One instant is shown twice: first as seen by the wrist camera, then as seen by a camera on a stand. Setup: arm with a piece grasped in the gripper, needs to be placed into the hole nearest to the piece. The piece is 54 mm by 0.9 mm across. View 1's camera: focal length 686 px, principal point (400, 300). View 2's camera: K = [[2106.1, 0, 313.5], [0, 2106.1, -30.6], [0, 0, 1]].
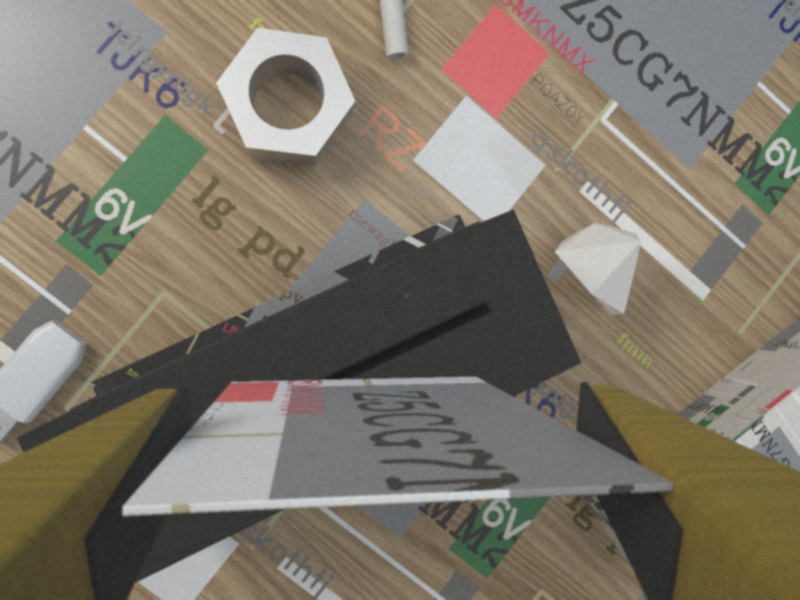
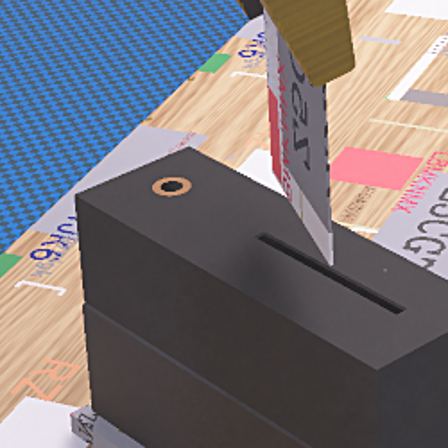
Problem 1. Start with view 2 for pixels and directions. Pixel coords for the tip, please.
(301, 217)
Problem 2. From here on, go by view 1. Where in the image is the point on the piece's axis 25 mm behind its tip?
(365, 399)
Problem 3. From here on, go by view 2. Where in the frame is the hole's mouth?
(327, 271)
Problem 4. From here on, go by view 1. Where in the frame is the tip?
(356, 381)
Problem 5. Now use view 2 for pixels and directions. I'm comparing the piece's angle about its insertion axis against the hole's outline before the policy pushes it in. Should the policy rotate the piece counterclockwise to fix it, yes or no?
Yes.
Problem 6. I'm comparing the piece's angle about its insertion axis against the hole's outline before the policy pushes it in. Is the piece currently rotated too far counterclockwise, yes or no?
No.
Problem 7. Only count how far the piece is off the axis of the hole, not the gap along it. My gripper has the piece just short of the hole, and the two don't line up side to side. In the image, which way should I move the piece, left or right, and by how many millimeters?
Right, 6.4 mm
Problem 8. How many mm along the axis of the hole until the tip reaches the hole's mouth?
12.9 mm
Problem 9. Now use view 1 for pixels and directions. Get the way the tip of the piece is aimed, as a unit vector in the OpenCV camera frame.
[-0.13, -0.02, 0.99]
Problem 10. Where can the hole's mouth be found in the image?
(386, 355)
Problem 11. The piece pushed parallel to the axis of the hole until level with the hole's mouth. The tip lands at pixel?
(353, 374)
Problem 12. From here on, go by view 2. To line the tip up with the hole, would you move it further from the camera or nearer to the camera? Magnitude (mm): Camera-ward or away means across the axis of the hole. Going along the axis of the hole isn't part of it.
Nearer, 6.7 mm
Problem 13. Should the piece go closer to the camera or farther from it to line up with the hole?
Closer
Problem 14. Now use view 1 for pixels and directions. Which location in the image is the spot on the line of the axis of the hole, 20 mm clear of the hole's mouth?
(397, 364)
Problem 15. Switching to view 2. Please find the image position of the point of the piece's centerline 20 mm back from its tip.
(298, 150)
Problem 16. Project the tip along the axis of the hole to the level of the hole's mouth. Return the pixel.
(303, 259)
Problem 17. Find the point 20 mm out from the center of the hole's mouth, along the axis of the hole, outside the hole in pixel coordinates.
(325, 205)
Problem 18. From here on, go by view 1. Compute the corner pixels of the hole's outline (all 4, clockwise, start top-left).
(278, 401), (487, 301), (491, 312), (283, 411)
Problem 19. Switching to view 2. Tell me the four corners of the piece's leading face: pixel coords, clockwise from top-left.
(273, 175), (276, 174), (331, 263), (328, 263)
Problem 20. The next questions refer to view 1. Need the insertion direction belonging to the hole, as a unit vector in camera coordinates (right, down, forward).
[-0.13, -0.02, 0.99]
